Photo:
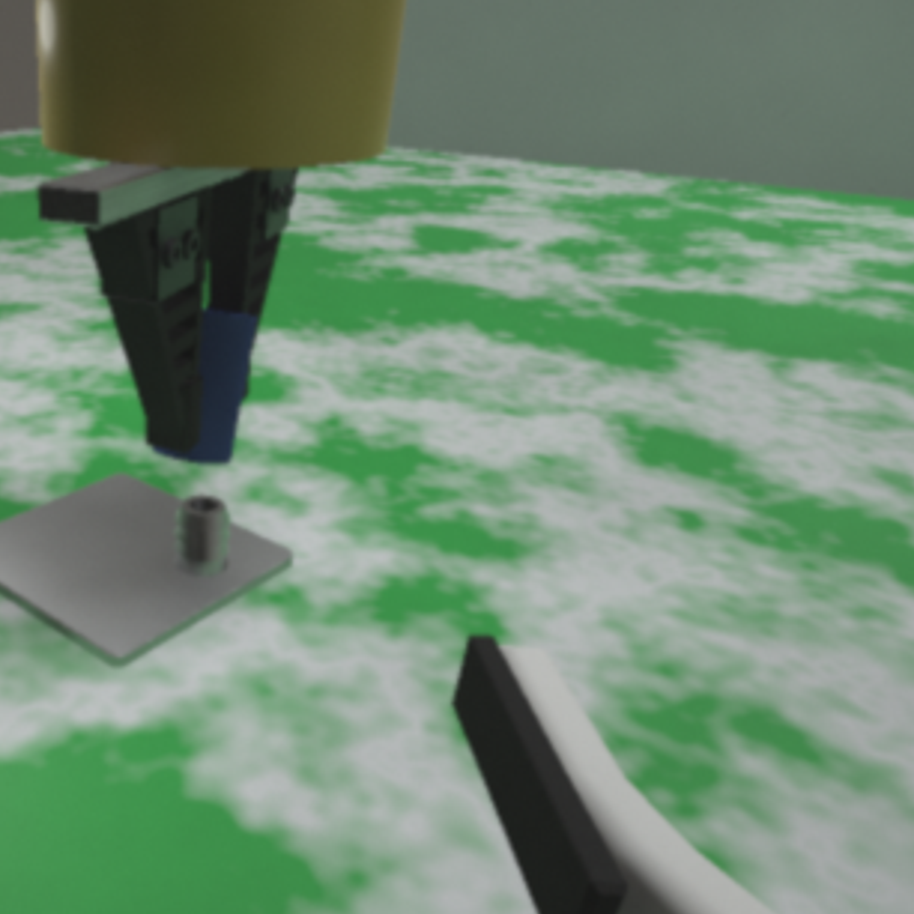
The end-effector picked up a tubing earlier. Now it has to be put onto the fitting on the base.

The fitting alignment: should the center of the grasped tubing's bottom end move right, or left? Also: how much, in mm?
Right, 3.6 mm

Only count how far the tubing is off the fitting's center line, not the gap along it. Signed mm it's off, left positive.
3.6 mm
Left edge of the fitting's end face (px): (181, 504)
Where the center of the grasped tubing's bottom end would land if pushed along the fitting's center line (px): (189, 509)
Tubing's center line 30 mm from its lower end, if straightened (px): (196, 333)
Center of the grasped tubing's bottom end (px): (191, 455)

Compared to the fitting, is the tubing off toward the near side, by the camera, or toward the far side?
Toward the near side, 2.9 mm.
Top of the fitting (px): (203, 505)

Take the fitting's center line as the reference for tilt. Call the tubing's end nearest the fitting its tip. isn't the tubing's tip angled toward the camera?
yes

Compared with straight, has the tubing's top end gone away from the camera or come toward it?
Away
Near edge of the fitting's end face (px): (203, 515)

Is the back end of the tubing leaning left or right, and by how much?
Right, 6.8°
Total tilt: 16.0°
